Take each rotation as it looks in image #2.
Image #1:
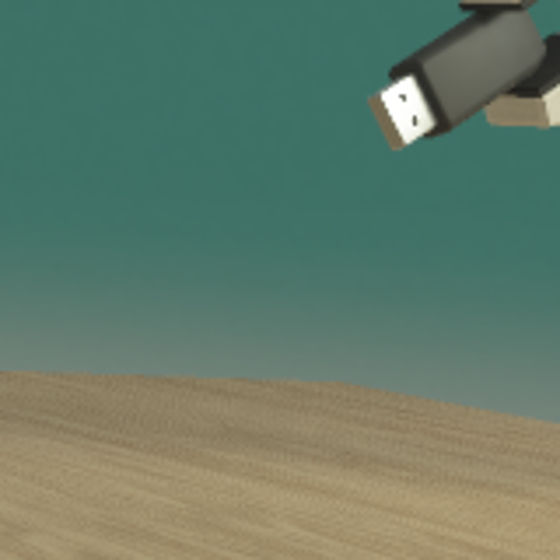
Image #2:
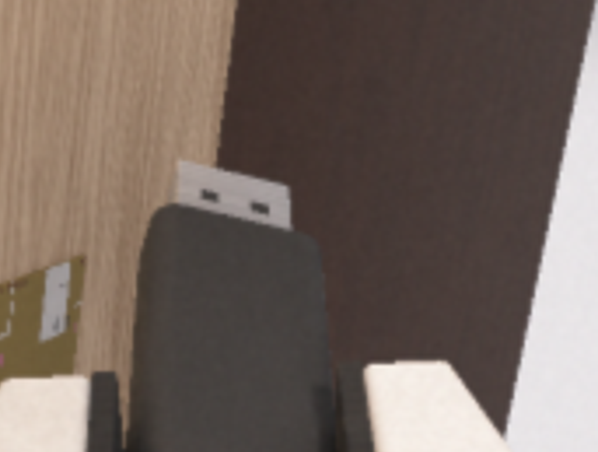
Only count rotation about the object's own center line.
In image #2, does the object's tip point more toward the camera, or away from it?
Away
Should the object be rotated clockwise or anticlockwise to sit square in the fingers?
Anticlockwise
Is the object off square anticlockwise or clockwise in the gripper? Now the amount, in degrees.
Clockwise, 17.5°
